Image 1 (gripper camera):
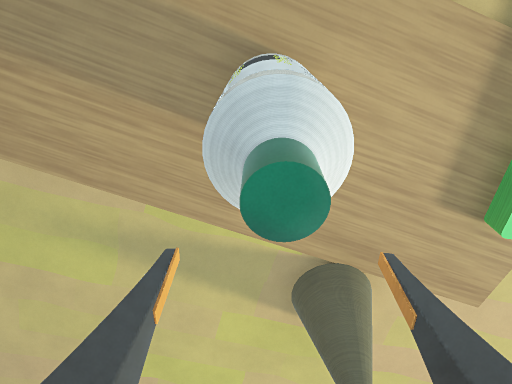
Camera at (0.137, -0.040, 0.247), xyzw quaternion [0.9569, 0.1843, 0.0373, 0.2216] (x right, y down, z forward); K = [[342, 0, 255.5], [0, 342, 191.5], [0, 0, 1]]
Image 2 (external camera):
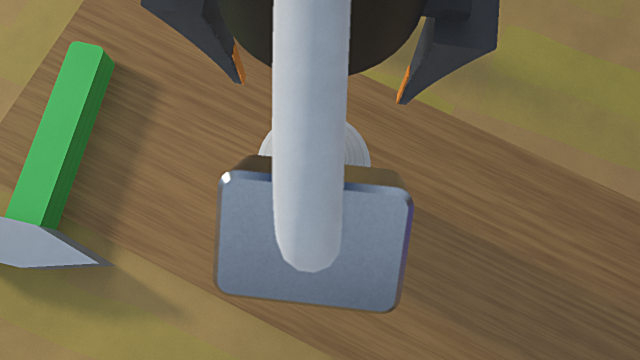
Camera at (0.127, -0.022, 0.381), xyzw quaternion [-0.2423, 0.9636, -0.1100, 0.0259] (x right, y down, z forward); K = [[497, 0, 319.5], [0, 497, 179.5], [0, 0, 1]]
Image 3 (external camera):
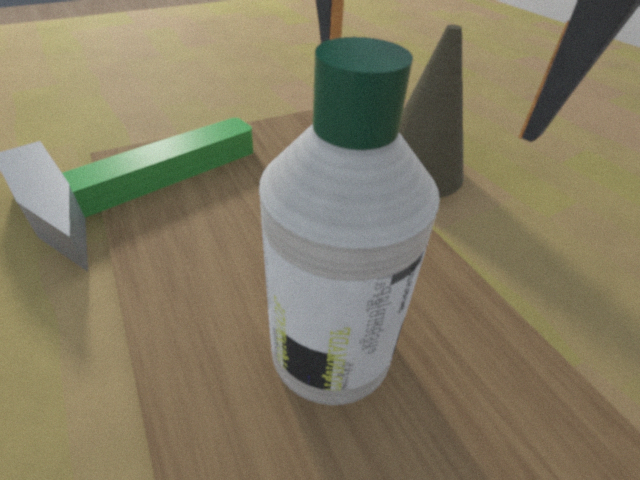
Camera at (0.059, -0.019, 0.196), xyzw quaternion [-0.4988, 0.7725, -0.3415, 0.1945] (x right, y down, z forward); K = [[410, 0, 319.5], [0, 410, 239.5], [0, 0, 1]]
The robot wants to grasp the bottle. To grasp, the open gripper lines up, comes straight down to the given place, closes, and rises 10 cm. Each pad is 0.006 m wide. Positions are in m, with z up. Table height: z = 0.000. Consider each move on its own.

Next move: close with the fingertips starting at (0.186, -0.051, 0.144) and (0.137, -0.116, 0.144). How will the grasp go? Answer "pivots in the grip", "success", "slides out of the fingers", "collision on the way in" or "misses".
success

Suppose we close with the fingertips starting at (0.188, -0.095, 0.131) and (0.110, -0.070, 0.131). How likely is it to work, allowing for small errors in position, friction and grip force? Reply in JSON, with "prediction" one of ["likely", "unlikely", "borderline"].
{"prediction": "borderline"}
